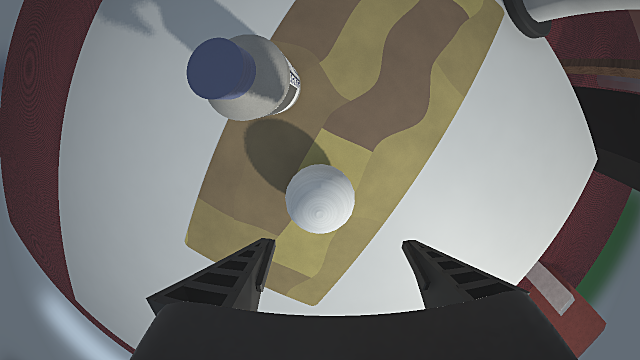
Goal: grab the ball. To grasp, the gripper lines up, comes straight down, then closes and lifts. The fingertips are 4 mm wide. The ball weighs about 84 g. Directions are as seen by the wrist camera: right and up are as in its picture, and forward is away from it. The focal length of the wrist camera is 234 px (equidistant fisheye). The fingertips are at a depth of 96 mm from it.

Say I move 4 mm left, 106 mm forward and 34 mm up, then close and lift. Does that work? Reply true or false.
false

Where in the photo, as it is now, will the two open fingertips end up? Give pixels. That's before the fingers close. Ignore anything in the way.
(294, 171) and (357, 173)

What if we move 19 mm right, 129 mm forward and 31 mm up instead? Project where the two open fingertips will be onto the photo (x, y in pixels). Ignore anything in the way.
(320, 175) and (376, 177)

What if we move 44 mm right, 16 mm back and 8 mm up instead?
(389, 230) and (500, 224)

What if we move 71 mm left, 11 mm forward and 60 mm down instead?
(174, 319) and (256, 337)

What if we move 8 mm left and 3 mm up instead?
(256, 235) and (384, 238)

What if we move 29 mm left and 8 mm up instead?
(213, 221) and (337, 227)

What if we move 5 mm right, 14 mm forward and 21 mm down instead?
(292, 275) and (398, 274)

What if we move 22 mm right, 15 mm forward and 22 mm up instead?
(326, 189) and (431, 192)

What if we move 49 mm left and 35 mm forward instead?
(208, 223) and (296, 229)
